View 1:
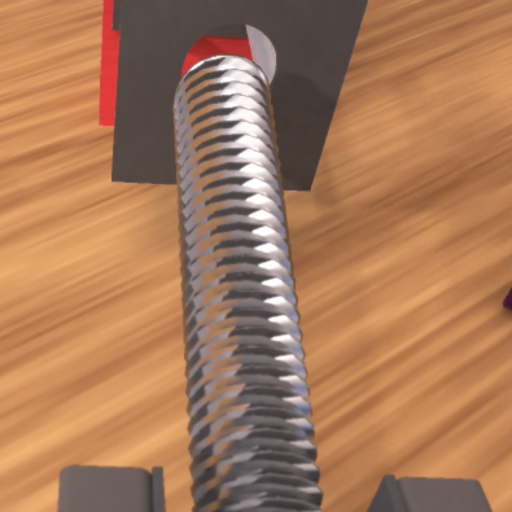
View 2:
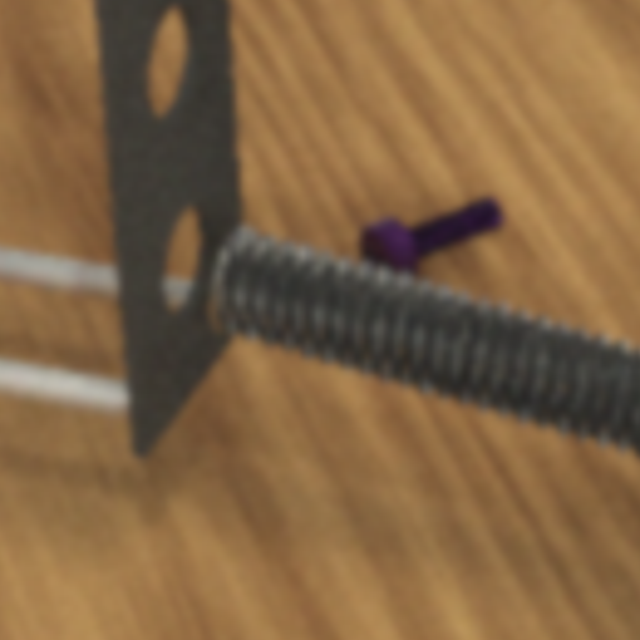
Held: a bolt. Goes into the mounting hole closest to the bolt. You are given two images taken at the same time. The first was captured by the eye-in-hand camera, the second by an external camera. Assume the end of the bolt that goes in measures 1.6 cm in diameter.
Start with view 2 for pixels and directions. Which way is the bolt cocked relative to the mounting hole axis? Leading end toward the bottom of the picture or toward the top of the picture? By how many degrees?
Up, 7°
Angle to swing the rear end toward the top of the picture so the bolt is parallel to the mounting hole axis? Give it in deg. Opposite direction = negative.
7
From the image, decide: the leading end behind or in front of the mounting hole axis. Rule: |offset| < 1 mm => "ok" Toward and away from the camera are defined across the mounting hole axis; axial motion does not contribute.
In front
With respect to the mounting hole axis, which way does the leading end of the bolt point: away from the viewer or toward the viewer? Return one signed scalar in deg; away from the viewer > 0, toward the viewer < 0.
-5
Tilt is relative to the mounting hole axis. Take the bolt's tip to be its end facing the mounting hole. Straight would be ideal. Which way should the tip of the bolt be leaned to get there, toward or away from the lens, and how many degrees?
Away from the lens, 5°
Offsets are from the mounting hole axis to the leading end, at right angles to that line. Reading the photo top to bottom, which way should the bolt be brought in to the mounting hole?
Toward the top
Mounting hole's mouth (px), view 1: [229, 74]
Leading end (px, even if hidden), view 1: [220, 95]
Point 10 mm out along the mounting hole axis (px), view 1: [234, 105]
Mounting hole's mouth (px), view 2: [188, 261]
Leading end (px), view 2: [228, 277]
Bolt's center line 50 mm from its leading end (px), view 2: [561, 378]
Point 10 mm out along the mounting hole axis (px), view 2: [253, 273]
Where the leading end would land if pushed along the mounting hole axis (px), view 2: [183, 269]
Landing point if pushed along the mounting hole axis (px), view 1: [217, 74]
